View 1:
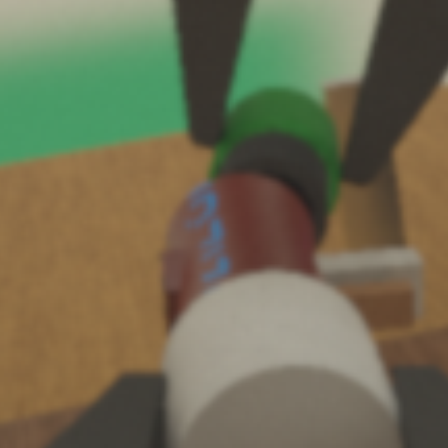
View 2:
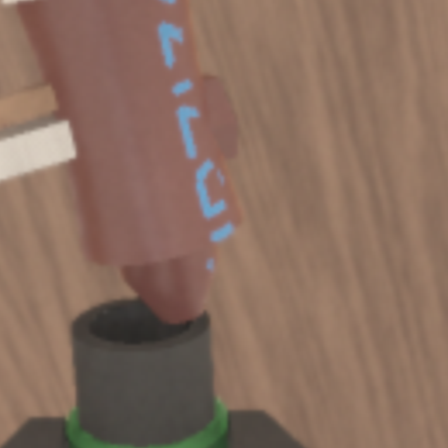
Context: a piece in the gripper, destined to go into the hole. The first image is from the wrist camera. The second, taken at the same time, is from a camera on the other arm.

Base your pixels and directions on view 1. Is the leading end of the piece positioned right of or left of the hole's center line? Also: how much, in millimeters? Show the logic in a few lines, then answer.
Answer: Tip at (232, 212), hole at (269, 214)
Gap along the axis ≈ 0.5 mm
Pushed straight in, it lands at (232, 210)
Its miss has a component of 37.0 px left
Scale that way ≈ 7.72 px/mm
Offset = 37.0 / 7.72 = 4.8 mm
So: Left, 4.8 mm
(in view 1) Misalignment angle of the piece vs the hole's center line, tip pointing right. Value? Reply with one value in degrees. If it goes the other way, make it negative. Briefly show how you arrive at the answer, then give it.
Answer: Tip at (232, 212)
30 mm back along its center line: (258, 328)
If it were straight, that would be at (207, 324)
The difference has a component of 51.1 px right
At about 9.72 px/mm, that's 51.1 / 9.72 = 5.3 mm
Its tail end leans asin(5.3 / 30) = 10° that way, so its tip points left
So: -10
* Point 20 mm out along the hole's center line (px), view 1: (260, 283)
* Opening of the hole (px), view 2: (140, 322)
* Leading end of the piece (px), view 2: (182, 312)
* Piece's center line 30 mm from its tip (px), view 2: (116, 53)
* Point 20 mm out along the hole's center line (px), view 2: (127, 146)
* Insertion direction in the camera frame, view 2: [0.07, 0.98, 0.19]
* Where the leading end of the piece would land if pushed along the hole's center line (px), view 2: (182, 317)
